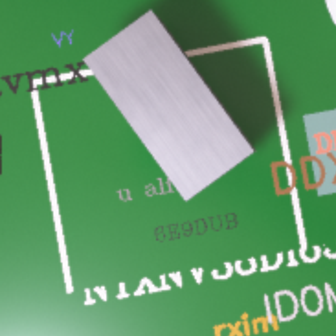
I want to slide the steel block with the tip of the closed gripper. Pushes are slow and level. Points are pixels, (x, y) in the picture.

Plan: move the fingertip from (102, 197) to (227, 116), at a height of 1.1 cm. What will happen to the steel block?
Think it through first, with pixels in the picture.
In the picture, it goes mostly right.
The center of mass is at (173, 106).
The push's line passes below the center of mass.
Pushing right, below the center of mass, turns it counterclockwise.
Answer: It slides, and turns counterclockwise by about 50° (seen from above).
